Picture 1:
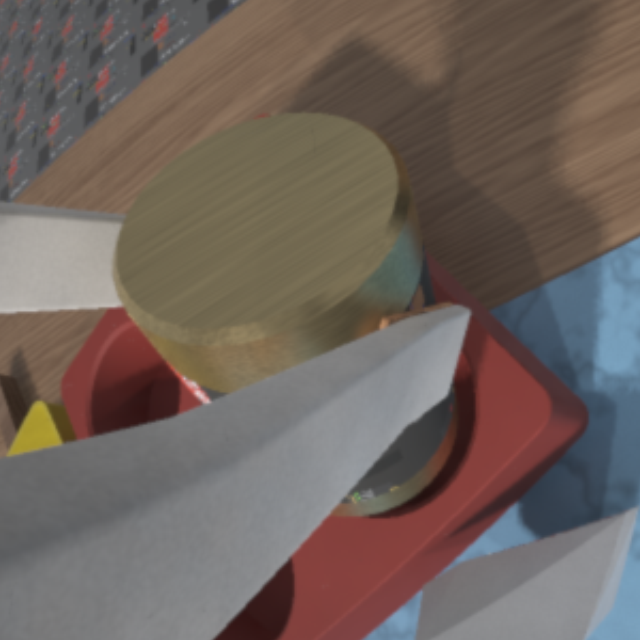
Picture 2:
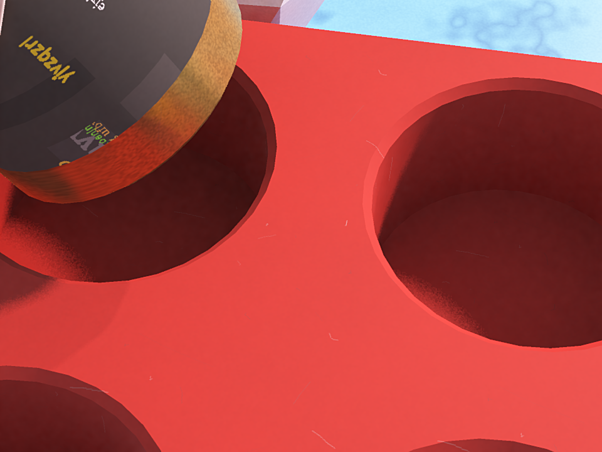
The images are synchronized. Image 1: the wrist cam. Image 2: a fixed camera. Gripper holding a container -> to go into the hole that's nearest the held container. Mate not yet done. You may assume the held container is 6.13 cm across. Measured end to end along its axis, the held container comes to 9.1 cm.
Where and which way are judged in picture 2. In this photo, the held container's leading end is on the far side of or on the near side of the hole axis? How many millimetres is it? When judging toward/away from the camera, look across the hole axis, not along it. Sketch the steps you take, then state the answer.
Picture 2: leading end at [122, 85], hole at [113, 147]
Picture 1: leading end at [356, 422], hole at [375, 408]
Let g be the gap along the axis, d the offset away from picture 2's camera, and s the offset to the right in picture 2
s ≈ 4.5 mm
In picture 2 it looks 12.5 mm out along the axis: 0.65 g + 0.76 d - 0.01 s = 12.5
In picture 1 it looks 4.8 mm out along the axis: 0.52 g - 0.84 d + 0.19 s = 4.8
Solving: g = 14.4 mm, d = 4.2 mm
Answer: 4.2 mm to the far side

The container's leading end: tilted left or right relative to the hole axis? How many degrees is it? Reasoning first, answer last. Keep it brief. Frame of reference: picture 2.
Leading end at [122, 85]
20 mm back along its center line: [65, 26]
If it were straight, that would be at [109, 17]
The difference has a component of 45.3 px left
At about 5.05 px/mm, that's 45.3 / 5.05 = 9.0 mm
Its back end leans asin(9.0 / 20) = 27° that way, so its leading end points right
Answer: 27° right

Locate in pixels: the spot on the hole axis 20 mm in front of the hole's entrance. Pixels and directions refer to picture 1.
[341, 401]

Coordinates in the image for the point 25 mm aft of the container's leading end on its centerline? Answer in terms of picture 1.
[335, 381]

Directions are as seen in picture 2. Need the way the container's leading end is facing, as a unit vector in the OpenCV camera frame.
[0.47, 0.51, 0.72]

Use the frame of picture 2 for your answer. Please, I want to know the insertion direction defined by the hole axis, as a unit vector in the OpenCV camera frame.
[0.01, 0.58, 0.81]

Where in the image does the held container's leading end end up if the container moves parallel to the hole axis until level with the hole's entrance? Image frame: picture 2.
[130, 129]

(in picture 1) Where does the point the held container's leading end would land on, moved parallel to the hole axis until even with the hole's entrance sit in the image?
[380, 425]

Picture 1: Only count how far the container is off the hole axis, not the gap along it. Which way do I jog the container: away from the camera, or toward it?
away

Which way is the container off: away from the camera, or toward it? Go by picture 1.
toward

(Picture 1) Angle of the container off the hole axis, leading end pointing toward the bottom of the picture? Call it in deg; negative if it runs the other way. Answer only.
24

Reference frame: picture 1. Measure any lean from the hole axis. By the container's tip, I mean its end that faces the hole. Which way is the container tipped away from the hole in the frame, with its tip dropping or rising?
dropping
